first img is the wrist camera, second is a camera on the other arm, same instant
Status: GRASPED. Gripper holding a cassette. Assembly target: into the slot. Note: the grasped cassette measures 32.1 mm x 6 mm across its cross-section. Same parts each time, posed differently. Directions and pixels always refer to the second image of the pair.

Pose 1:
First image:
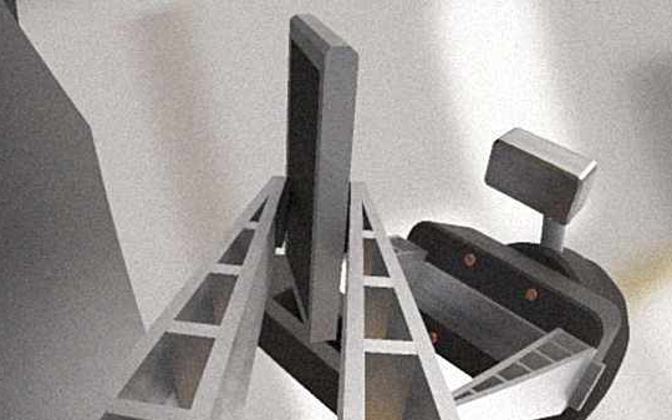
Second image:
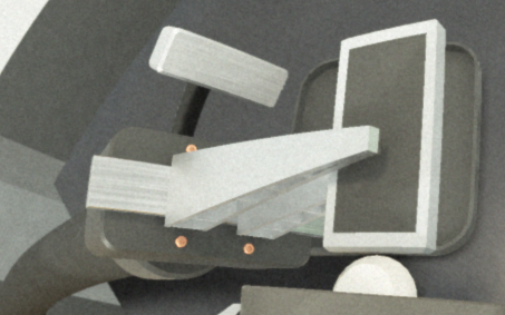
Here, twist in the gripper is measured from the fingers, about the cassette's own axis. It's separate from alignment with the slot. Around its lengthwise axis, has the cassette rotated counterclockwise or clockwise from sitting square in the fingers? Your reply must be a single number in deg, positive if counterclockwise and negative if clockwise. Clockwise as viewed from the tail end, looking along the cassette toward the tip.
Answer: 18
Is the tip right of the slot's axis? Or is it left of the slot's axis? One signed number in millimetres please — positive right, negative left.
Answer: 0.1
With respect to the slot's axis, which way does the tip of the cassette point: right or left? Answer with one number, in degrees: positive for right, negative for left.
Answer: 0
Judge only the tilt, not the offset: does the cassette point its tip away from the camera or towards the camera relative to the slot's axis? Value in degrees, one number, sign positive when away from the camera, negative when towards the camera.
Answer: 0

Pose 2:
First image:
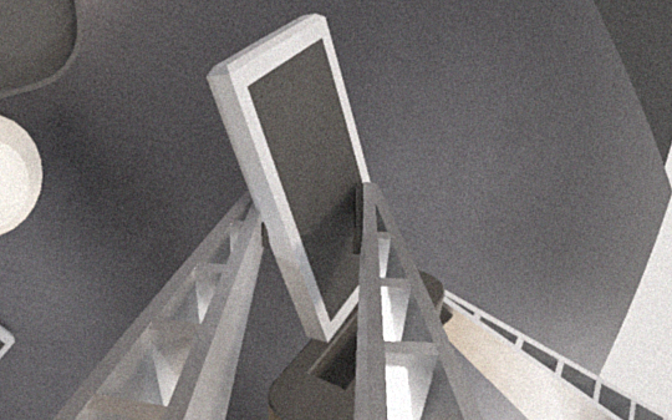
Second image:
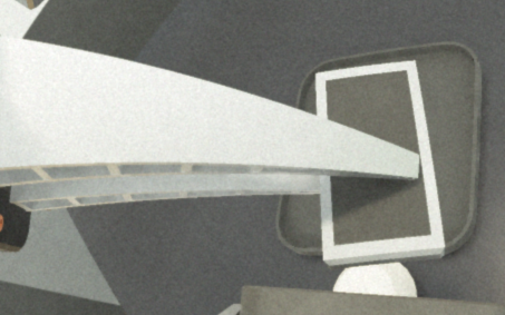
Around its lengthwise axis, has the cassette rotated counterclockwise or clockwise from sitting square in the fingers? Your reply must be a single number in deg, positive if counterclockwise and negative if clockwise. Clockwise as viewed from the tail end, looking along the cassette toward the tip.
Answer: -29
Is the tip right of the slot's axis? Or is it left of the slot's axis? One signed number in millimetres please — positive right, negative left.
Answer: 2.5
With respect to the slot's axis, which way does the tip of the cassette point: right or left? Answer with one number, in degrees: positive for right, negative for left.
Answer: 9
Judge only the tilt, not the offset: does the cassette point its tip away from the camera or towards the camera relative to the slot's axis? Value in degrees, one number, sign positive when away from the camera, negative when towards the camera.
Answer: -16

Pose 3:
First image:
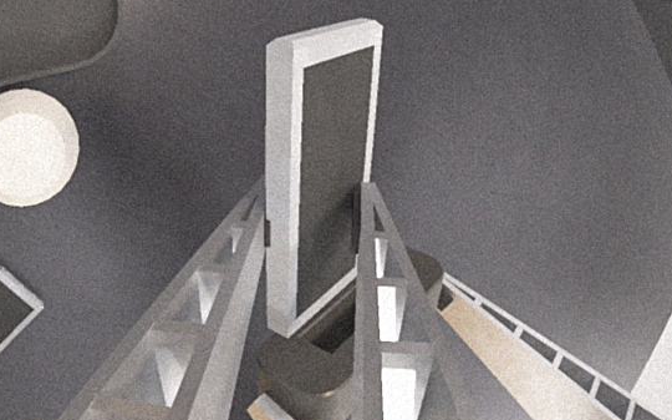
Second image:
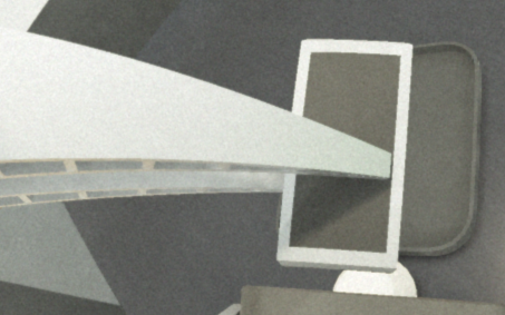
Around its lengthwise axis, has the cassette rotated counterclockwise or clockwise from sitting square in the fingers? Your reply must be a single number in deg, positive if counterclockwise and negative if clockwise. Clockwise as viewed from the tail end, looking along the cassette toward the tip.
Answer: -31
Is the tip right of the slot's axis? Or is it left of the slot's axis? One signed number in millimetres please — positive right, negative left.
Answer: -10.0
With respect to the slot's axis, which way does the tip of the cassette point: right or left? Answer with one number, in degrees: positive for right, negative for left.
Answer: 0
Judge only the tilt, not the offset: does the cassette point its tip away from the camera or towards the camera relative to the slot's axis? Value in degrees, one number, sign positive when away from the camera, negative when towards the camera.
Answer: 0

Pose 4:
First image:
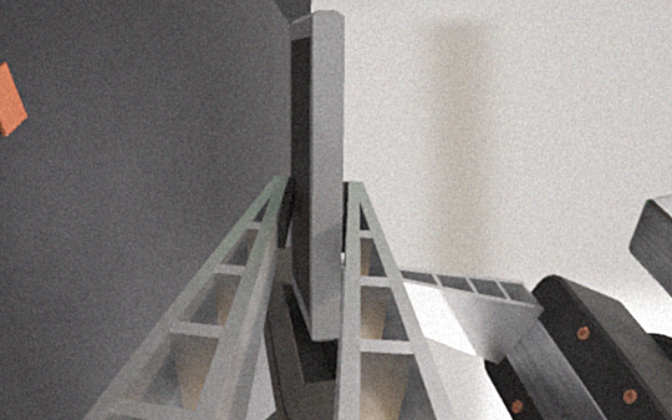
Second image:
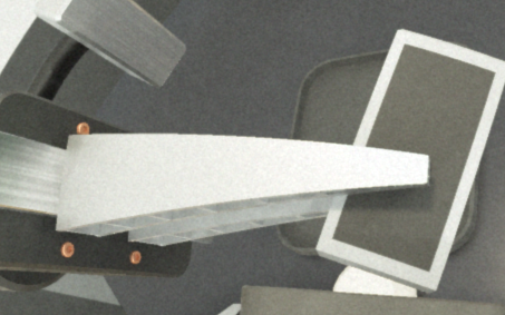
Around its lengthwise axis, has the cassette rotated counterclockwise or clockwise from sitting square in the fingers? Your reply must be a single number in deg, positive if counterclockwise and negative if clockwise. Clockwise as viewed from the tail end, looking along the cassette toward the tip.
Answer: 14
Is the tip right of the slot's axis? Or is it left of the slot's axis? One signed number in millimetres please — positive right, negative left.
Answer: 0.0
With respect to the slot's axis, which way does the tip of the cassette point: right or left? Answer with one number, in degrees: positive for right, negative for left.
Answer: -15
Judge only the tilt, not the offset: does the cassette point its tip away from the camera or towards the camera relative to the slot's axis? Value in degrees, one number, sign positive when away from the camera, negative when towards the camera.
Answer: 1

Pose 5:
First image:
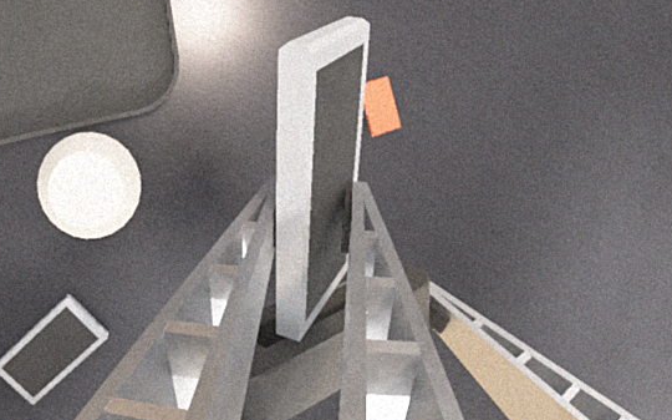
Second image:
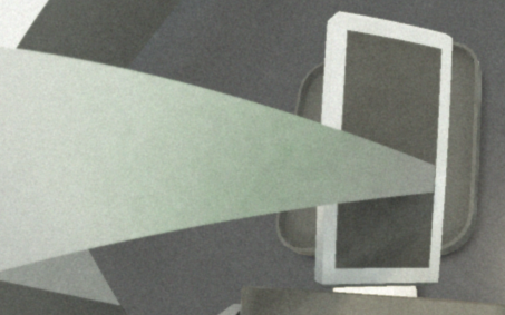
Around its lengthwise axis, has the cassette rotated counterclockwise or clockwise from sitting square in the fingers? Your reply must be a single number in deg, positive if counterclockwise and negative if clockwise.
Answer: -19
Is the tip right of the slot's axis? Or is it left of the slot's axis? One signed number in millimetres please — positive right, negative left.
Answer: 1.1
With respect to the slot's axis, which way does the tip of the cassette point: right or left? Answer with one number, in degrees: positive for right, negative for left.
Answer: 1
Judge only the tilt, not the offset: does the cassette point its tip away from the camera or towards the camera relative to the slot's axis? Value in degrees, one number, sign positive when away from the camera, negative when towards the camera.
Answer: 12

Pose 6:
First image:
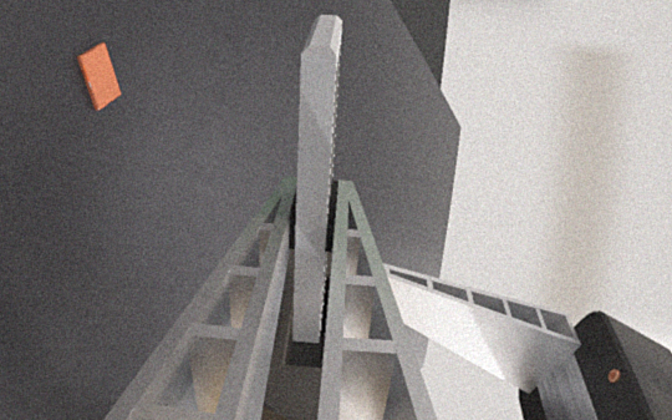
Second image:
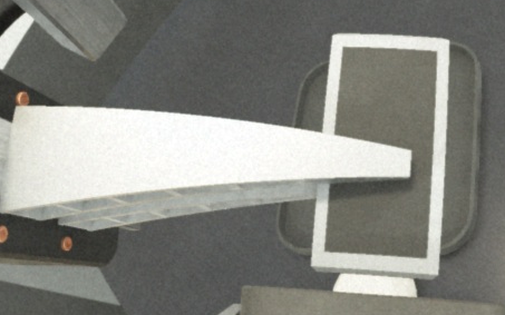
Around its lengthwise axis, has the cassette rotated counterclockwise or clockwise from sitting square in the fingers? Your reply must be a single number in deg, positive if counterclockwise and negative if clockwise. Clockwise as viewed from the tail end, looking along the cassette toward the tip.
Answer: 0
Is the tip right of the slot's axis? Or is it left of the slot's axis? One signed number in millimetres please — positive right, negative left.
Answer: 0.0
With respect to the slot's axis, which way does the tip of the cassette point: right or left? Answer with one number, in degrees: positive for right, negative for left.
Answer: 0
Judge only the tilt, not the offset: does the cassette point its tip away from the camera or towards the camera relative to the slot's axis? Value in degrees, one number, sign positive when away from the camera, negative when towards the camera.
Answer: 0
